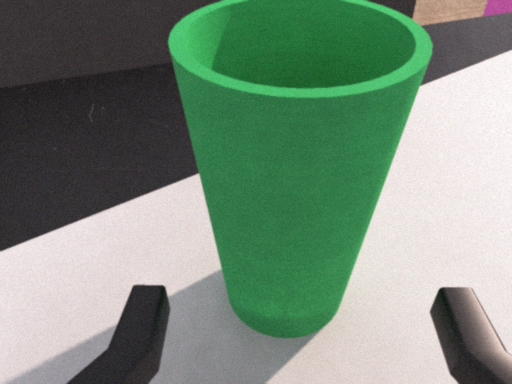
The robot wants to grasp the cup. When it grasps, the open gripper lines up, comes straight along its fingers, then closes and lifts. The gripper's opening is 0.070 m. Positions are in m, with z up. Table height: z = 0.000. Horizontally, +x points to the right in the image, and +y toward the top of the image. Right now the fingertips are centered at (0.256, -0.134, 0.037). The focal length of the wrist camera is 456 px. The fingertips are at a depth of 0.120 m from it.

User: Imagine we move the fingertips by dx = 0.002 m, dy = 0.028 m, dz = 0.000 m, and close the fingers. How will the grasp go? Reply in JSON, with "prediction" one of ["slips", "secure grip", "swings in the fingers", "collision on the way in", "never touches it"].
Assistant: {"prediction": "secure grip"}

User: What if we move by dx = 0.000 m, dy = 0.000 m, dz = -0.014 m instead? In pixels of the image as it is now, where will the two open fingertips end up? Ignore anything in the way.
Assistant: (174, 329) and (421, 331)
